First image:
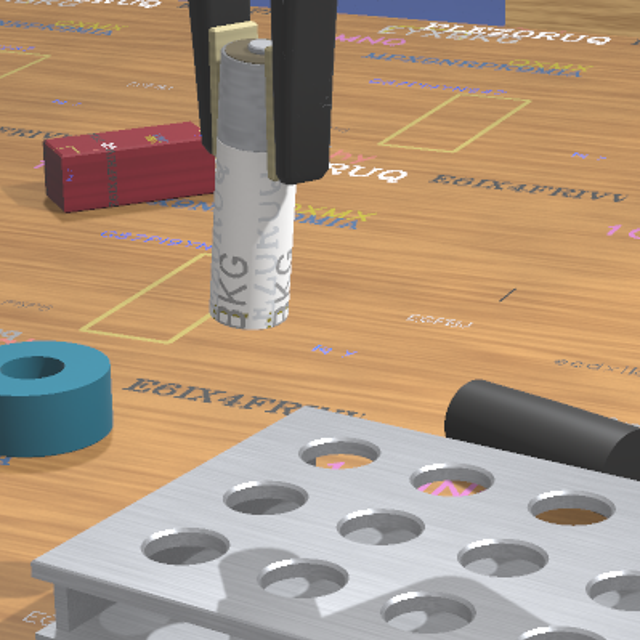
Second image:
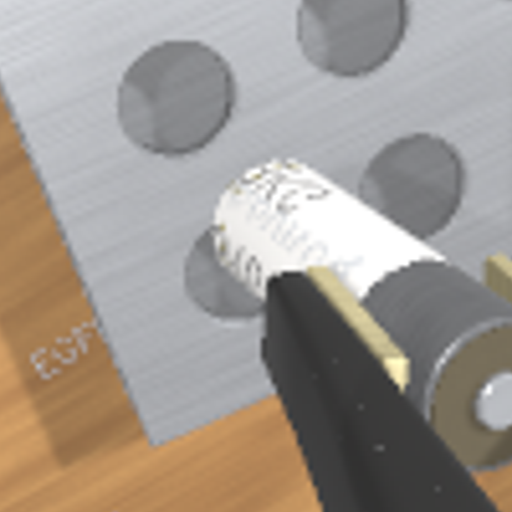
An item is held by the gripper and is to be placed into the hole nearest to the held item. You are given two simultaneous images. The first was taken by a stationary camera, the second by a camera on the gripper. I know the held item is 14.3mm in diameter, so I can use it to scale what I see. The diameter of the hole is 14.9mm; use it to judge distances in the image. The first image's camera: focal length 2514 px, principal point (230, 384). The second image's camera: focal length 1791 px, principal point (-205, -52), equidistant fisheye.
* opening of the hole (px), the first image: (265, 497)
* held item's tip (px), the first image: (248, 314)
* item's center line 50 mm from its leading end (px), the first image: (262, 50)
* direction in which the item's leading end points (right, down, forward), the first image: [-0.04, 0.89, 0.45]
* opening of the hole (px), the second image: (178, 101)
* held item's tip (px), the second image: (272, 222)
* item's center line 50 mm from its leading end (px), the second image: (498, 397)
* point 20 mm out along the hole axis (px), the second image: (215, 144)
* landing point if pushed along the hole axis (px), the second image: (193, 129)
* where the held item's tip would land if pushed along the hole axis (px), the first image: (254, 506)
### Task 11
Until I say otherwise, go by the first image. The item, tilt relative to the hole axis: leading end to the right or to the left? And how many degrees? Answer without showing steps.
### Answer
left, 4°
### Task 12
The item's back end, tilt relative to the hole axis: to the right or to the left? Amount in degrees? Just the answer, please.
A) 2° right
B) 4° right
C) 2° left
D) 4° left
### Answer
B
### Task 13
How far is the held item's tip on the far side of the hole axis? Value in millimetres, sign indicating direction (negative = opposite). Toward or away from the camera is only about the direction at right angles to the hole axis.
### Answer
-3.8
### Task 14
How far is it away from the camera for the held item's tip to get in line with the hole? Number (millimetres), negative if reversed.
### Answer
+3.8
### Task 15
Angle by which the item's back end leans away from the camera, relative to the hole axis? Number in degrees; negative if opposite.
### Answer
-6
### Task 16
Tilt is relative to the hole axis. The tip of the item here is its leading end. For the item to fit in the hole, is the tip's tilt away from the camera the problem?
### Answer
Yes
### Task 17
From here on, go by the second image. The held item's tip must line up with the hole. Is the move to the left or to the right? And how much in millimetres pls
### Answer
left, 2.2 mm
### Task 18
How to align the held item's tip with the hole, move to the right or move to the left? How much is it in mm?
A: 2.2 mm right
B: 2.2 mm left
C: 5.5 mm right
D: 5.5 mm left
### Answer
B
